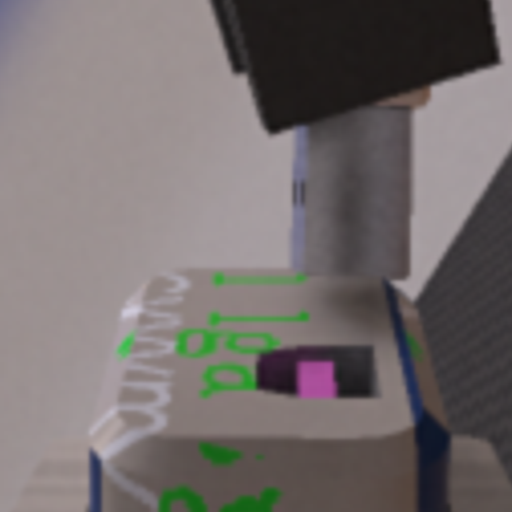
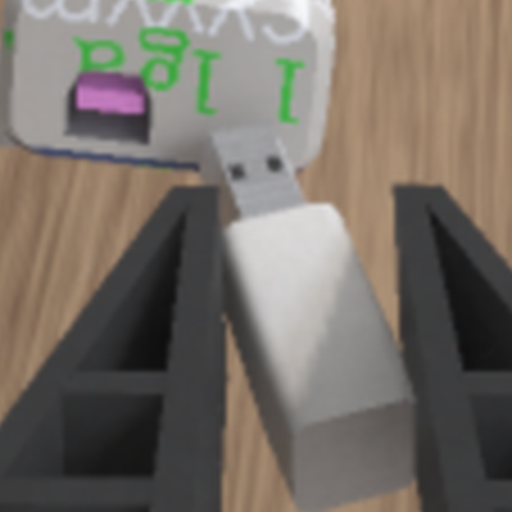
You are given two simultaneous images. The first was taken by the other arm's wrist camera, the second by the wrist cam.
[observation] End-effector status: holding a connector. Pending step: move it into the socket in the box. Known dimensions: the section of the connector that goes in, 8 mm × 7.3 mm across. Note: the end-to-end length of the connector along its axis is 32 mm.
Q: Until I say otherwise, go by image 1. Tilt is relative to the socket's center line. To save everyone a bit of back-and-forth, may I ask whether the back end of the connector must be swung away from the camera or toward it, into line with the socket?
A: Toward

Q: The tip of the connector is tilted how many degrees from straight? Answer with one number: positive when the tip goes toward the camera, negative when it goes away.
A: +17°

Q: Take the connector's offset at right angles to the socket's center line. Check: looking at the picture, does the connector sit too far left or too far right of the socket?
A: Too far right

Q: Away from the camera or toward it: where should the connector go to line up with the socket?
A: Toward it

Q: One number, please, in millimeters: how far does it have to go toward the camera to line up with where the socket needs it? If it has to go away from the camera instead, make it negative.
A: +12.9 mm

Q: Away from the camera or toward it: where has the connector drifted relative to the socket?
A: Away from it
